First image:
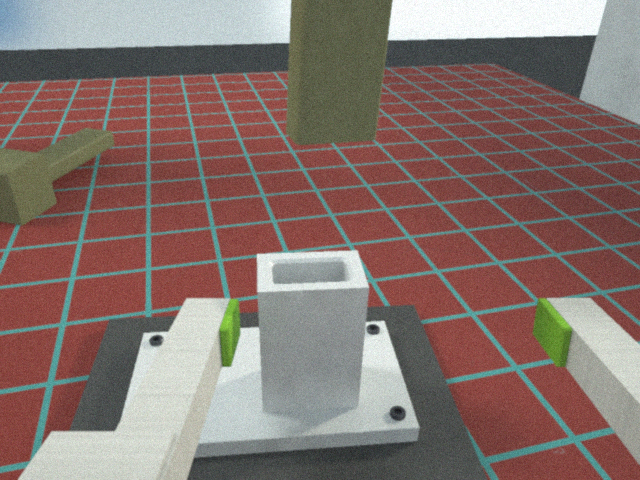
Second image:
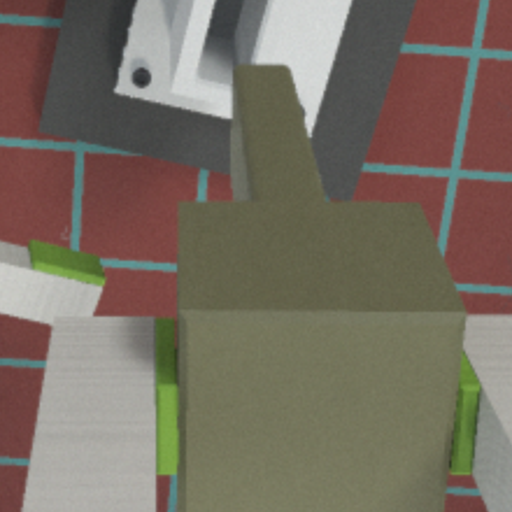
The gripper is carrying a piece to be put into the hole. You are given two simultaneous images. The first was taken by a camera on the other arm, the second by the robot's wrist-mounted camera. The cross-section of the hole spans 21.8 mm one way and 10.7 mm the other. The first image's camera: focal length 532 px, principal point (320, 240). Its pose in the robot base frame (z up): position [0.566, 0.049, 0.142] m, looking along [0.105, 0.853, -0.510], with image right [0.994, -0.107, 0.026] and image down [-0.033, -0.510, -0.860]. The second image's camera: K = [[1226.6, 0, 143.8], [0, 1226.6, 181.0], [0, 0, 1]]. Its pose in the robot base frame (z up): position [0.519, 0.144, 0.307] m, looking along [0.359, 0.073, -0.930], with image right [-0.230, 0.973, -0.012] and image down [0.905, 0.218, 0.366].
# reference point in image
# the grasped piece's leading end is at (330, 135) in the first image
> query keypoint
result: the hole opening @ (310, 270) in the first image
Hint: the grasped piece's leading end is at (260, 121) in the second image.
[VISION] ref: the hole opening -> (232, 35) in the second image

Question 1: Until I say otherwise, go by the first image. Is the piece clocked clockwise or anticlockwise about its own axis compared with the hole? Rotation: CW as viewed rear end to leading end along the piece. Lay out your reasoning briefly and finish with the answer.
Across its leading end, its midline runs from (290, 137) to (369, 133)
Matched to the hole, that would run from (288, 134) to (372, 136)
So it's rolled about 14° anticlockwise
Answer: Anticlockwise
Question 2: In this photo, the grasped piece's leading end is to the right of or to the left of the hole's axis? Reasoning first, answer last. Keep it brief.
Leading end at (330, 135), hole at (310, 270)
Gap along the axis ≈ 38.3 mm
Pushed straight in, it lands at (326, 261)
Its miss has a component of 15.2 px to the right
Scale that way ≈ 3.46 px/mm
Offset = 15.2 / 3.46 = 4.4 mm
Answer: Right
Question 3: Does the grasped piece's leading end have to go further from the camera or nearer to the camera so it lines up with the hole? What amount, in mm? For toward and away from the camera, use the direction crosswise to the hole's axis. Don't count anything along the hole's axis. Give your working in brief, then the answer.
The first image: leading end at (330, 135), hole at (310, 270)
The second image: leading end at (260, 121), hole at (232, 35)
Let g be the gap along the axis, d the offset away from the first image's camera, and s the offset to the right in the first image
s ≈ 4.4 mm
In the first image it looks 34.4 mm out along the axis: 0.83 g + 0.56 d - 0.01 s = 34.4
In the second image it looks 1.7 mm across the axis (right is positive): 0.83 d - 0.55 s = 1.7
Solving: g = 38.1 mm, d = 5.0 mm
Answer: 5.0 mm nearer
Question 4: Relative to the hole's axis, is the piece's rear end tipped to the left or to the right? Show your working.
Leading end at (330, 135)
20 mm back along its center line: (337, 54)
If it were straight, that would be at (333, 54)
The difference has a component of 3.5 px to the right
At about 4.22 px/mm, that's 3.5 / 4.22 = 0.8 mm
Its rear end leans asin(0.8 / 20) = 2° that way, so its leading end points to the left
Answer: Right
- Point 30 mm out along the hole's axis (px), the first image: (312, 172)
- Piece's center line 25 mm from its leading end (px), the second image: (270, 176)
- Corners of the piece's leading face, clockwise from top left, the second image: (232, 64), (292, 64), (286, 176), (229, 175)
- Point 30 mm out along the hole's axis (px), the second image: (241, 77)
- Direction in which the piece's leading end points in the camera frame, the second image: [0.02, -0.40, 0.91]
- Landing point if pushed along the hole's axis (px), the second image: (246, 62)
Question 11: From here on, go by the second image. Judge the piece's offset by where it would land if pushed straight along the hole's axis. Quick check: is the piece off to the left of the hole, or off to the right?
It's off to the right.
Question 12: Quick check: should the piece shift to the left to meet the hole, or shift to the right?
It should shift to the left.
